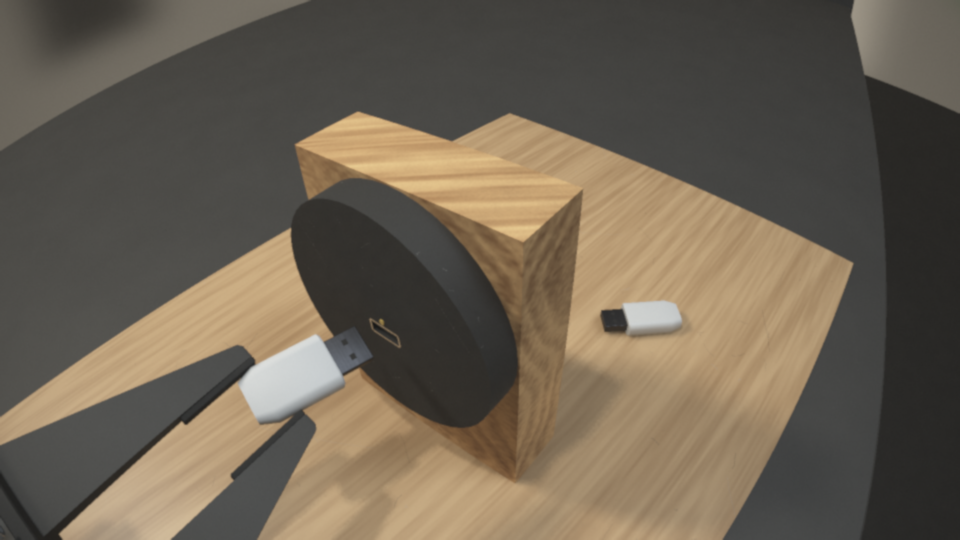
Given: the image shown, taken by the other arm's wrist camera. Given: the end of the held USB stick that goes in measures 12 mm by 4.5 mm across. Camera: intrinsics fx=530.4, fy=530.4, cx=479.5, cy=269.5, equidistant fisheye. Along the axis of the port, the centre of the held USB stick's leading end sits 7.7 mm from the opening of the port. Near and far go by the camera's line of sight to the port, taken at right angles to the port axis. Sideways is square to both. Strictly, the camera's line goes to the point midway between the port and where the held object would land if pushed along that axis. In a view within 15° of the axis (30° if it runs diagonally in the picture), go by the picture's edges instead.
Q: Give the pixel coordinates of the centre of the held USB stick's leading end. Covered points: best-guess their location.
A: (363,343)
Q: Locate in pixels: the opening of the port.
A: (385,333)
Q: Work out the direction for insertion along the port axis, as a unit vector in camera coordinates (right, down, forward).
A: [0.62, -0.54, 0.58]
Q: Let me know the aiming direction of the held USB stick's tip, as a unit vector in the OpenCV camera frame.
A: [0.78, -0.41, 0.47]
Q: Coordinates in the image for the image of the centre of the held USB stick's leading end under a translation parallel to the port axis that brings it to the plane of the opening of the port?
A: (380,329)
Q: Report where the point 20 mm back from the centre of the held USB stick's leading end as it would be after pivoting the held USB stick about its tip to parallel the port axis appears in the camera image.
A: (317,382)
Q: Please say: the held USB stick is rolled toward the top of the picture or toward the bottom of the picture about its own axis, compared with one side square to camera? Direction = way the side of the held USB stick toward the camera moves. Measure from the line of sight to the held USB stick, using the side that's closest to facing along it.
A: Up
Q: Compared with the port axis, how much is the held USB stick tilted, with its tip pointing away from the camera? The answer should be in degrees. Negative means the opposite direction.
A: -7
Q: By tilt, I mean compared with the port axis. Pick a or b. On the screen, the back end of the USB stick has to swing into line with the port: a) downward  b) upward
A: a
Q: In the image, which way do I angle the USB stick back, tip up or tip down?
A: Tip up
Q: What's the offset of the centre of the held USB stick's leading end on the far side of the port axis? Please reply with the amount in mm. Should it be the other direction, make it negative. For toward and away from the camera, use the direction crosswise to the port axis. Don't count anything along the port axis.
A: 0.7
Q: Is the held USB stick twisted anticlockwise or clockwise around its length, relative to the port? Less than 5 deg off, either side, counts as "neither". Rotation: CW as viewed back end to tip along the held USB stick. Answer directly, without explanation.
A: Clockwise
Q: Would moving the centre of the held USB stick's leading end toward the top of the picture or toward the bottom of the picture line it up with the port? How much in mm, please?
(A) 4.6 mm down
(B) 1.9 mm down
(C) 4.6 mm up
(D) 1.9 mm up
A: B
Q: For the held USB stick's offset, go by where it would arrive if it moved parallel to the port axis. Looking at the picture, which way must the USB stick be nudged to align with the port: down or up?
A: Down
